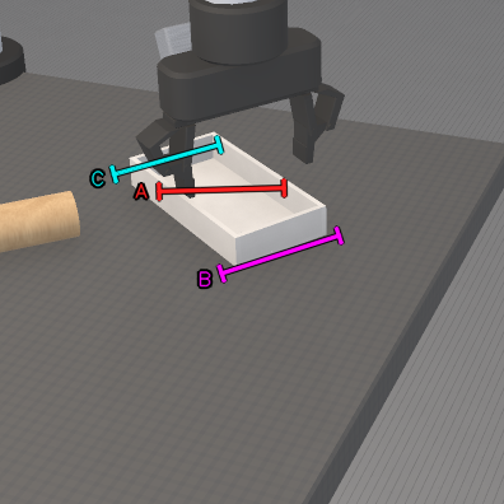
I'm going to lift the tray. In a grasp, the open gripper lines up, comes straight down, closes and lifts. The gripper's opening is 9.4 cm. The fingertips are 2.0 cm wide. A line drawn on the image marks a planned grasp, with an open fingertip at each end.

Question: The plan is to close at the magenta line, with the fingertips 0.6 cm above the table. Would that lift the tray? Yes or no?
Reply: No
